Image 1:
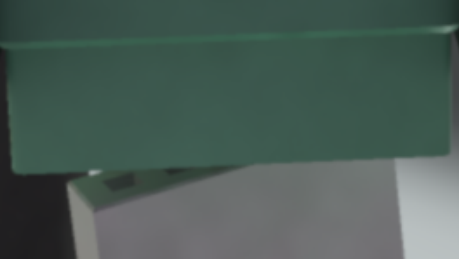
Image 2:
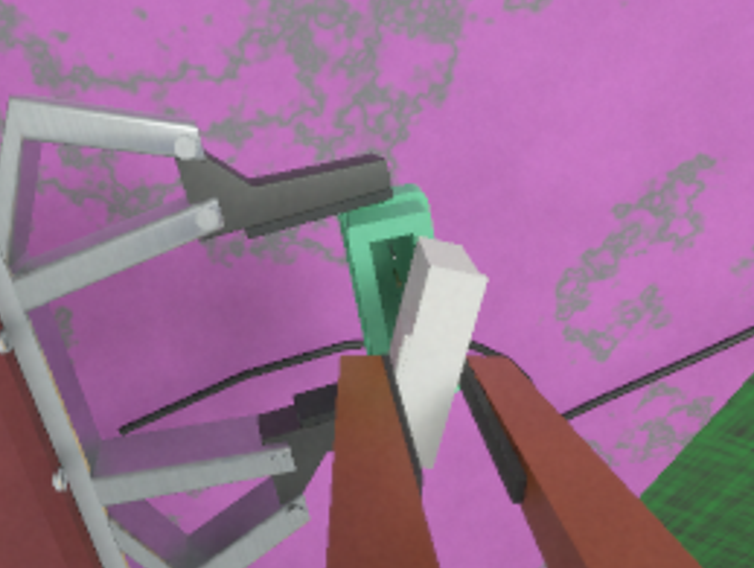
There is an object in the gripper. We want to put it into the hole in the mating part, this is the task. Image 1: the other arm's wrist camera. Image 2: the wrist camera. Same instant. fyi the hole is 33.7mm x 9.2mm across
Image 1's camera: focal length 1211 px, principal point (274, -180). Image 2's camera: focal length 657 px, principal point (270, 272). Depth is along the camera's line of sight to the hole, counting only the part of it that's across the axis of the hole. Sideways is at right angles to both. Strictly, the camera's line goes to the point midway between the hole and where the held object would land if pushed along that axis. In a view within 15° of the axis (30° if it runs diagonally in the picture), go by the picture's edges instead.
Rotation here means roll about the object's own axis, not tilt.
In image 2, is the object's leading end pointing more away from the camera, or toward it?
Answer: Away

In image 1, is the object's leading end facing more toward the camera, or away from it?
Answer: Toward

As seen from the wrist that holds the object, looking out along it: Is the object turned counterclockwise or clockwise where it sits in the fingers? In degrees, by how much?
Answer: Clockwise, 11 degrees

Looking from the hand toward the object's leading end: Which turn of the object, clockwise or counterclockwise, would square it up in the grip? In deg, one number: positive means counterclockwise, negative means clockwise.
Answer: 11
